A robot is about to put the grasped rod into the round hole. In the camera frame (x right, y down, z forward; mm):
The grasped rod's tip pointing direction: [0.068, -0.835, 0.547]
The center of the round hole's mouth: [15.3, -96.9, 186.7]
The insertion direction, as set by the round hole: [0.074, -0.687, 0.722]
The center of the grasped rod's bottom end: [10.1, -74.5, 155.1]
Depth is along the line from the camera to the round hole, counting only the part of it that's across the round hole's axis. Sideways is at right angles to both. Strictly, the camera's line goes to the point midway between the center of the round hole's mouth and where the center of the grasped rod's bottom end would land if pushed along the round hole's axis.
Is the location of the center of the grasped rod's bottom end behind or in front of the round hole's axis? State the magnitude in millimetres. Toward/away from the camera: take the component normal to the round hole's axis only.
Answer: 6 mm in front

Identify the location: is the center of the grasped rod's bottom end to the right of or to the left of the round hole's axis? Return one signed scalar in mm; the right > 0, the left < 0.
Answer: -2

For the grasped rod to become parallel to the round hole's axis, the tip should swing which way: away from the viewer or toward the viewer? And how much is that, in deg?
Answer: 13° away
